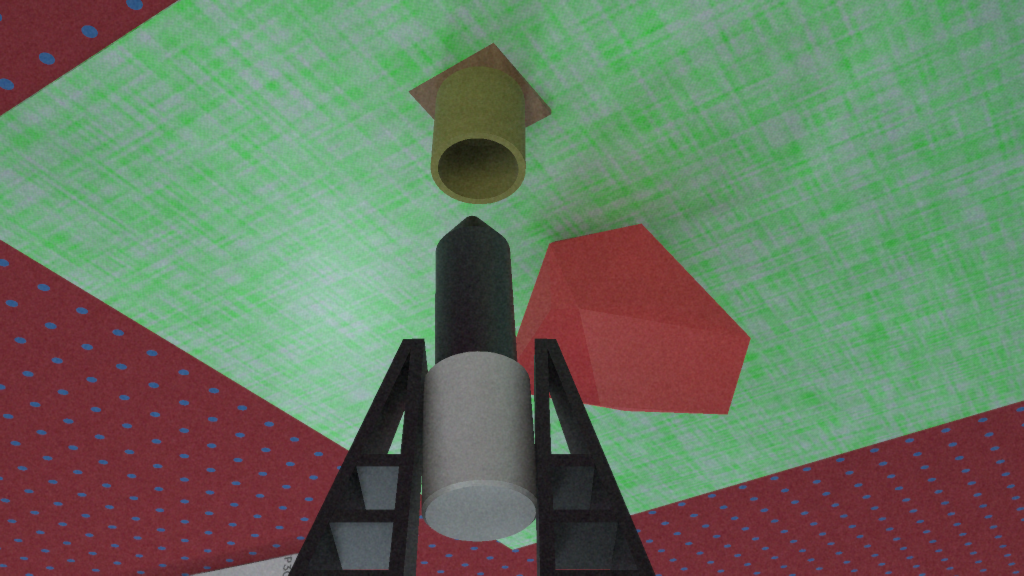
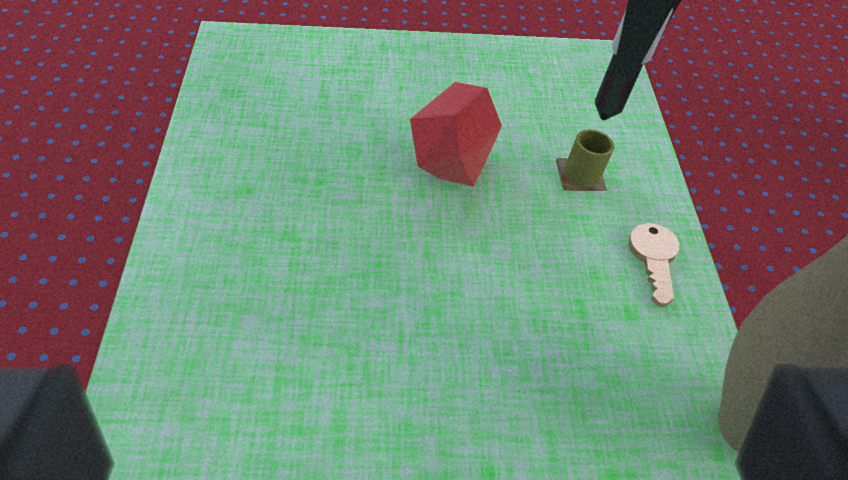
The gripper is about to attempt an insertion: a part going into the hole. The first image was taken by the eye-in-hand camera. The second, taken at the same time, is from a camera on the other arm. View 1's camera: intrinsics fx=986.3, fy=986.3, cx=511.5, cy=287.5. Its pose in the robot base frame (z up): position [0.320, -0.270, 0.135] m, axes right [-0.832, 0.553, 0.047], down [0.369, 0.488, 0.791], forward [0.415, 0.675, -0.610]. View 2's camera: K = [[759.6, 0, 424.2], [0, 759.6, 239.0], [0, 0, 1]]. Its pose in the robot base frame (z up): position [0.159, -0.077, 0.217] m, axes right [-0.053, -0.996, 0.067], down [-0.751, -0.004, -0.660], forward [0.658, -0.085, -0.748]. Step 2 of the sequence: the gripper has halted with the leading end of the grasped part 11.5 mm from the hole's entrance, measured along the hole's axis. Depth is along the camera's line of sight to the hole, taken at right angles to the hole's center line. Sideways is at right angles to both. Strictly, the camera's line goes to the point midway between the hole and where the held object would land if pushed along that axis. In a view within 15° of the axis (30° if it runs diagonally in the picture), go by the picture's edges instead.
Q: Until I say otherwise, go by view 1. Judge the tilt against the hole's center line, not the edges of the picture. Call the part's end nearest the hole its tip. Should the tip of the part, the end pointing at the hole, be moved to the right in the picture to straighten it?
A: Yes
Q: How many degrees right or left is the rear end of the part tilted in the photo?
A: 3° right.
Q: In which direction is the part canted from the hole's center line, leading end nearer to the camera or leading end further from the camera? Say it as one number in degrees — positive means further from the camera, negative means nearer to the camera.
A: 1
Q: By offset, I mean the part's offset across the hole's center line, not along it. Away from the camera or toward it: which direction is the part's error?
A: Away from the camera.
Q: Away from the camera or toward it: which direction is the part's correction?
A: Toward the camera.
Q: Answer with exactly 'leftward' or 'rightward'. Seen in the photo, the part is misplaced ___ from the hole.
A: leftward
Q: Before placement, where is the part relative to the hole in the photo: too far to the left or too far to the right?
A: It's too far to the left.
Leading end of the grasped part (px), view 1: (472, 221)
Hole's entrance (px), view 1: (478, 169)
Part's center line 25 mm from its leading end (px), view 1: (475, 343)
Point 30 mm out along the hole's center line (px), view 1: (473, 306)
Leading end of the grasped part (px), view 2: (603, 118)
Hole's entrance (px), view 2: (595, 142)
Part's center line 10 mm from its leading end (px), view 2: (611, 98)
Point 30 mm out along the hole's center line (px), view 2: (620, 81)
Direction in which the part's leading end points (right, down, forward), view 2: [-0.13, 0.62, 0.77]
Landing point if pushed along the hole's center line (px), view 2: (594, 140)
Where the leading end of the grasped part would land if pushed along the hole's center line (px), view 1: (473, 173)
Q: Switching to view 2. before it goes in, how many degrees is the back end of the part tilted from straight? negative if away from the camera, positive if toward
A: +3°
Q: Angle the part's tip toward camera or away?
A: toward
